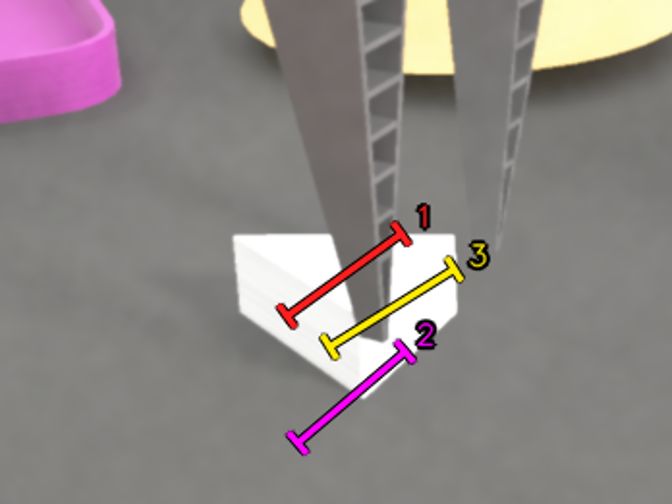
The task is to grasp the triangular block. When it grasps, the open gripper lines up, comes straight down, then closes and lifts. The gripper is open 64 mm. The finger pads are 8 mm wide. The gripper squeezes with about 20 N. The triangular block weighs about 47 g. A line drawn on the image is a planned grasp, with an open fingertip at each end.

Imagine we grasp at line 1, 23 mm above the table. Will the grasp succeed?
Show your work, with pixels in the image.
Open fingertips: (287, 316) and (401, 233)
Way in: clear.
The fingers overlap it by 4 mm from their tips.
Width at the pads: 43 mm
Once gripped, the pads press on it about 25° from head-on.
Weight: about 47 g
Center of mass: (349, 300), 1 mm horizontally from the middle of where it's gripped
The pads can hold that.
Answer: Yes.
